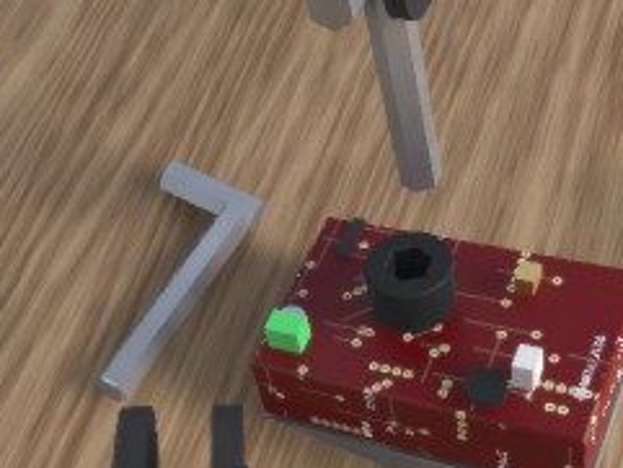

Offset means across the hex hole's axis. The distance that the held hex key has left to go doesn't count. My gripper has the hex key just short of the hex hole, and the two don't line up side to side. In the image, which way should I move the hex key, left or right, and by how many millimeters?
Left, 4 mm
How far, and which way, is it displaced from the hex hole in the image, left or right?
4 mm right
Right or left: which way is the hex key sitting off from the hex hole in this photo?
right
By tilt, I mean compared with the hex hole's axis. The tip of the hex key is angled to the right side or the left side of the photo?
It is angled to the right side.
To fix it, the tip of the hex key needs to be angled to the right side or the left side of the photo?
It needs to be angled to the left side.
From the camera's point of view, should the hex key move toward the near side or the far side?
Toward the near side.
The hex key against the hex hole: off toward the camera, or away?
away
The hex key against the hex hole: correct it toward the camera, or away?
toward the camera
